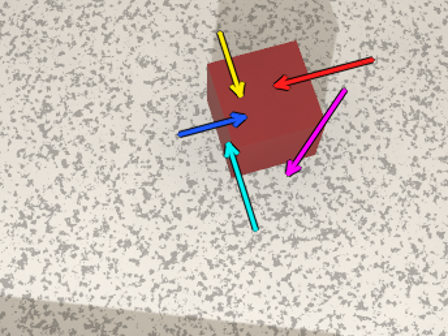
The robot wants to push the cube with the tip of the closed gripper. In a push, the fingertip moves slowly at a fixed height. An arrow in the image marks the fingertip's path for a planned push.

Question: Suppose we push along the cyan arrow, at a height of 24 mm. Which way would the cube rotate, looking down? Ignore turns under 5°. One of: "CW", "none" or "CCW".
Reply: CW
